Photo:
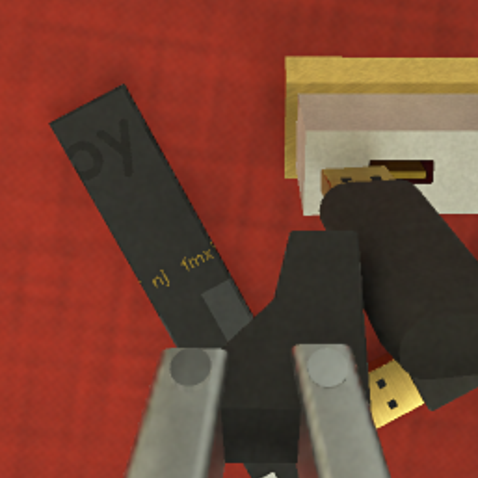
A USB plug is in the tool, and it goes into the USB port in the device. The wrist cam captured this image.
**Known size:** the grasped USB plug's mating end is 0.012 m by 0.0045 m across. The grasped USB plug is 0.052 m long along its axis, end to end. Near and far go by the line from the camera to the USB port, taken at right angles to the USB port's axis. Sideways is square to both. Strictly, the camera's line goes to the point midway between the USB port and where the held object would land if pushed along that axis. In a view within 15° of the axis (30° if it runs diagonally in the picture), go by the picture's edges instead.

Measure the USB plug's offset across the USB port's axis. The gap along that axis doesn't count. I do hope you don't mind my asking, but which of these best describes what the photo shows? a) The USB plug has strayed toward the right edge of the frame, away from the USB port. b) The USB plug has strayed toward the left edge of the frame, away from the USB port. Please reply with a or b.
b

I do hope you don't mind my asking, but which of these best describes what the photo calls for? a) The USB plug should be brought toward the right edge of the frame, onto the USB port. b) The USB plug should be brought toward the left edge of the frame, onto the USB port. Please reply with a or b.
a

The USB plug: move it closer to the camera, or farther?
Farther

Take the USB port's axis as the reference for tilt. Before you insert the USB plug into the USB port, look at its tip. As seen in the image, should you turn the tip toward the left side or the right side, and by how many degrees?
The right side, 6 degrees

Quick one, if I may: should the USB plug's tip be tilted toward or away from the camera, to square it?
Away

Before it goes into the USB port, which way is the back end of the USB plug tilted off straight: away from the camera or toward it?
The back end is tilted 3° away from the camera.

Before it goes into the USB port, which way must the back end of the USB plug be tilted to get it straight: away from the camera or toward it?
The back end must be tilted 3° toward the camera.
